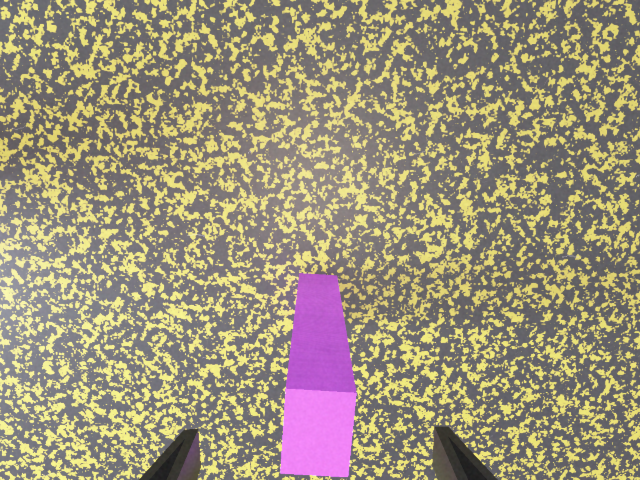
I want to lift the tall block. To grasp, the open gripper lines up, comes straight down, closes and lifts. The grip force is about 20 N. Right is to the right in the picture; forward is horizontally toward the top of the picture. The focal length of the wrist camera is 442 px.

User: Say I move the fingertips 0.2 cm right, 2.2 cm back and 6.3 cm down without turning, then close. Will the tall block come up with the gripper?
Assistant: Yes

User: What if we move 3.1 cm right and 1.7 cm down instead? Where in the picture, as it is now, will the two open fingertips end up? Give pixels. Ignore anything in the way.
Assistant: (307, 412) and (513, 410)

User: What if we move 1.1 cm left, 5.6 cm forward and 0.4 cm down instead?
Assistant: (151, 256) and (401, 254)

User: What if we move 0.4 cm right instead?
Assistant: (214, 448) and (448, 445)

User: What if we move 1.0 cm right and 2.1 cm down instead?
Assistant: (245, 405) and (446, 403)

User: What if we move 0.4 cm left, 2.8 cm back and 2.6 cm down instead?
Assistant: (211, 467) and (398, 465)

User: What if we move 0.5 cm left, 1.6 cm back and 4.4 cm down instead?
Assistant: (217, 406) and (388, 404)

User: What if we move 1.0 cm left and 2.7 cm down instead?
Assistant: (191, 396) and (385, 394)
